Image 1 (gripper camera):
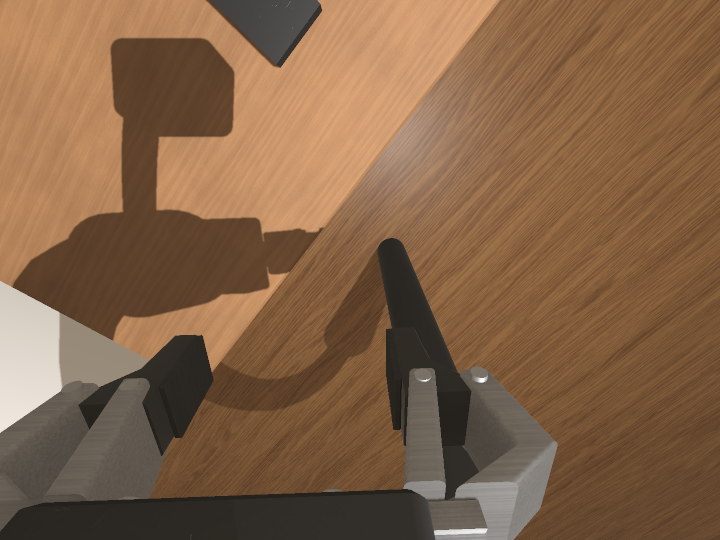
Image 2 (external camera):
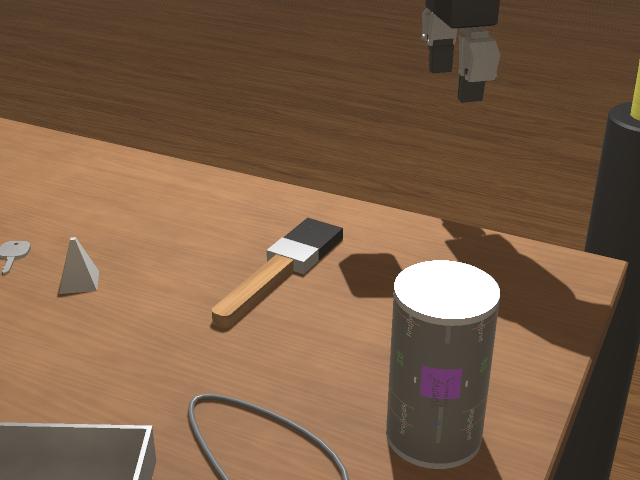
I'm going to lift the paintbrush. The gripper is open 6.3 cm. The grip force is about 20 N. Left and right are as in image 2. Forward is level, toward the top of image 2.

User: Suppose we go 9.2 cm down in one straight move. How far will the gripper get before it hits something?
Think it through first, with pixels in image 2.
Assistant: Path of the gripper's tip: [454, 84] to [446, 176]
Height above the table: 13.6 cm to 4.3 cm
Nothing is in the way.
Answer: All the way
